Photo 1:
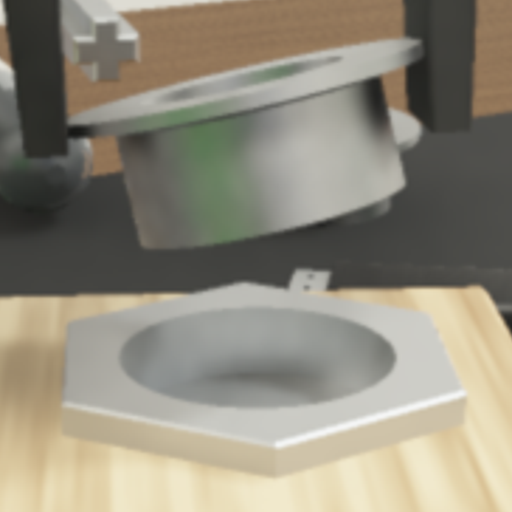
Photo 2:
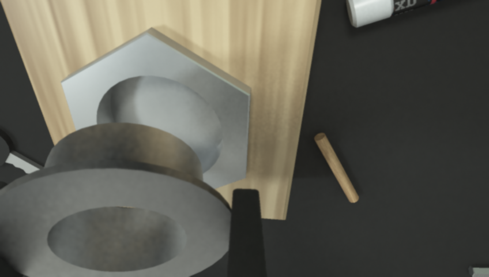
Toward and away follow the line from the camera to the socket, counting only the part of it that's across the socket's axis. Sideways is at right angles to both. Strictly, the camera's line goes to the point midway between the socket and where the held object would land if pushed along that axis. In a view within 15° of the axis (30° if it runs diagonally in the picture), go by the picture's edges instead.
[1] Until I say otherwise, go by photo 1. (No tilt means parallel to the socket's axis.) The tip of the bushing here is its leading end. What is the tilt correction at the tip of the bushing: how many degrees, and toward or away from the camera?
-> 9° away from the camera
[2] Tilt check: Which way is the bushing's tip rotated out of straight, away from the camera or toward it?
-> The tip is rotated 9° toward the camera.
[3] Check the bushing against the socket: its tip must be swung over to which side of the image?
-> Left
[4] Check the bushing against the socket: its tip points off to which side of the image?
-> Right
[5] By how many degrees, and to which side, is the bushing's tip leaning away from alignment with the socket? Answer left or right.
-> 13 degrees, right
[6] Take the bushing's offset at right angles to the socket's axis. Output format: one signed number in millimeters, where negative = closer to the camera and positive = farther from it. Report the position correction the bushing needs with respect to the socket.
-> 1.3
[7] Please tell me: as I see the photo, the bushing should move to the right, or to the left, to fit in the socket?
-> To the left
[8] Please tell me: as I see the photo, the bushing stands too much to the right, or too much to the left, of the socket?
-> Too much to the right
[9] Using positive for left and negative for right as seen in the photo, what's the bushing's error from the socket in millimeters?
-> -2.1 mm
